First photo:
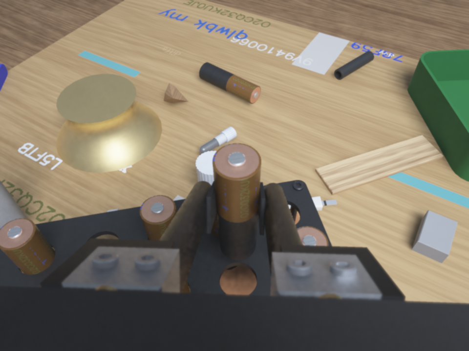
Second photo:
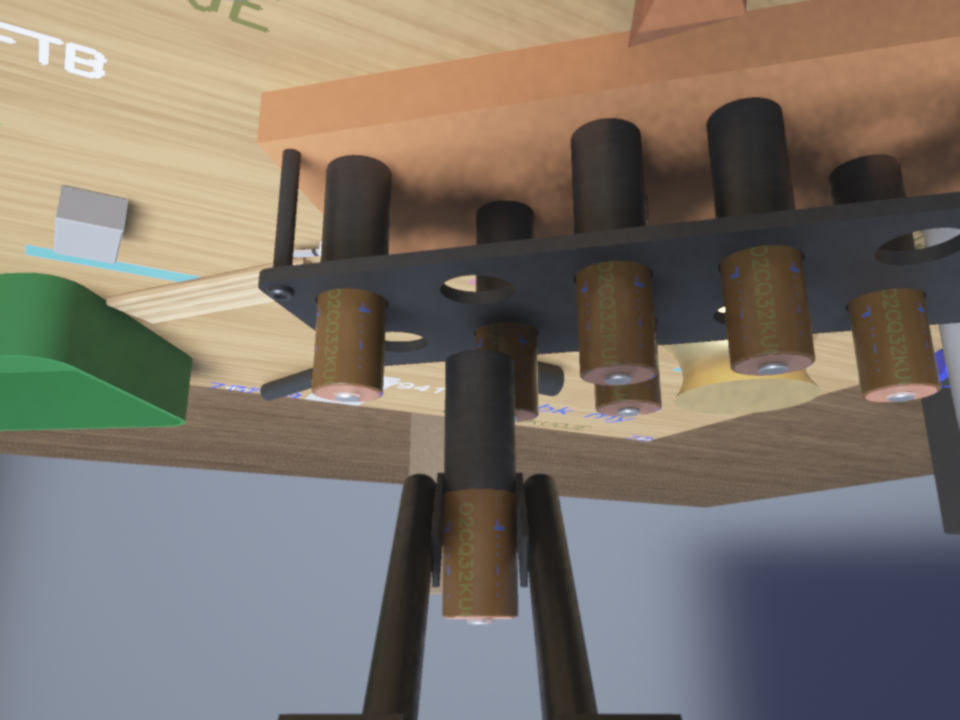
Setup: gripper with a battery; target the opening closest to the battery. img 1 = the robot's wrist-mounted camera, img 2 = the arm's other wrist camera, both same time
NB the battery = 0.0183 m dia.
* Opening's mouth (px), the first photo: [238, 279]
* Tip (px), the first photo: [237, 244]
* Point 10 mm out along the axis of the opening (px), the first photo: [238, 270]
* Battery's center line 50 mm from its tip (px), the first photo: [237, 184]
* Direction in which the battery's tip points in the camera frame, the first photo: [0.01, 0.62, 0.78]
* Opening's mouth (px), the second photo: [477, 290]
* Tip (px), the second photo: [479, 360]
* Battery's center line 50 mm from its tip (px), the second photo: [480, 553]
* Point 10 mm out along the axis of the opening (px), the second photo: [477, 327]
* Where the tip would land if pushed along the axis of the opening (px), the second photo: [479, 307]
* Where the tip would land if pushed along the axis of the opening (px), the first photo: [238, 258]
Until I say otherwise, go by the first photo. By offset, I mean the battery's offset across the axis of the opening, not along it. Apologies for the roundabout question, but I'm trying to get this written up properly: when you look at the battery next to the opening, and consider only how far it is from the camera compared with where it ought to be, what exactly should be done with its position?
Move it closer to the camera
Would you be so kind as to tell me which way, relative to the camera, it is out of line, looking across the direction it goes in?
Away from the camera
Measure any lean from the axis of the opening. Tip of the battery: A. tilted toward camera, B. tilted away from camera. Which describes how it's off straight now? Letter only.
B
